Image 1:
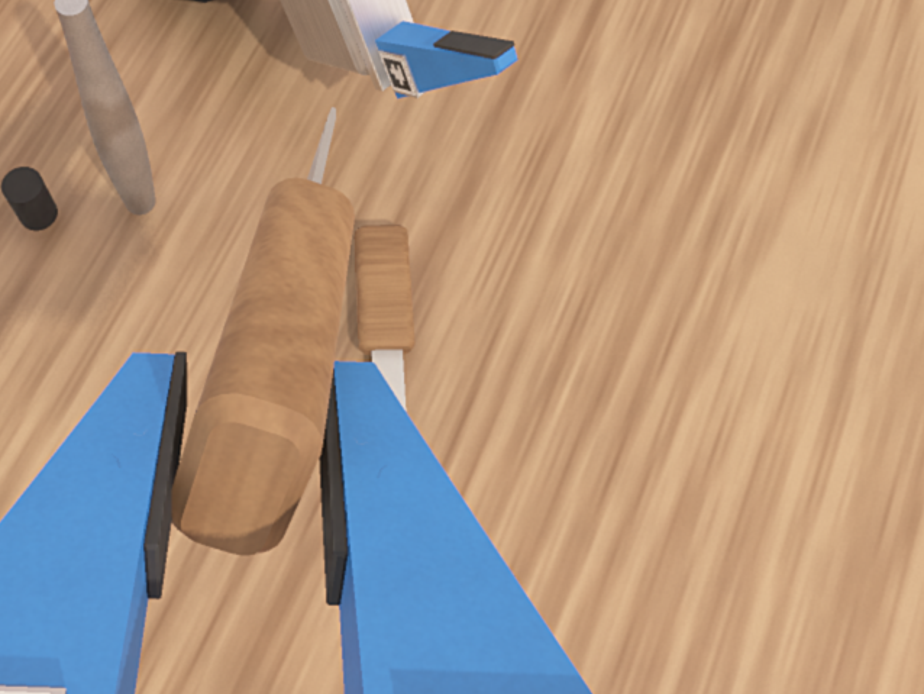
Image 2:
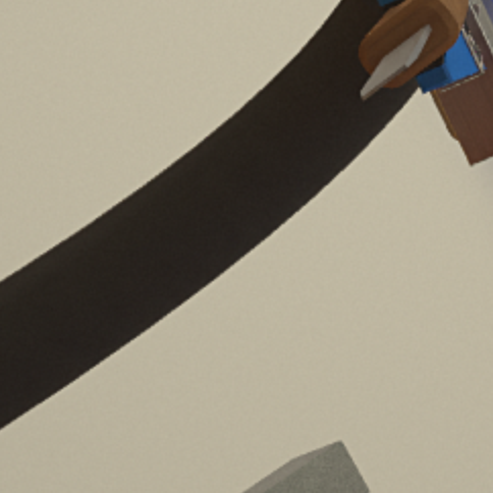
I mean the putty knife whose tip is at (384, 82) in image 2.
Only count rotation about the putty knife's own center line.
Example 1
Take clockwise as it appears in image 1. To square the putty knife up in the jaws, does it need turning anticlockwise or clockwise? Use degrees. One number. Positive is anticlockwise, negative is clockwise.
13
